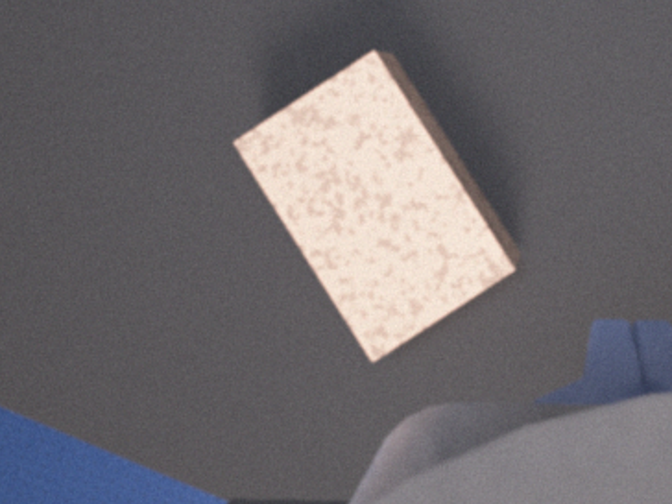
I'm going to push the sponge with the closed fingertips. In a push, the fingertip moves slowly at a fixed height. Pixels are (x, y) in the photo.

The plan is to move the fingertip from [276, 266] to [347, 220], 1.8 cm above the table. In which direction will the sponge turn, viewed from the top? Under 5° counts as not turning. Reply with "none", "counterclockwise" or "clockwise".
none
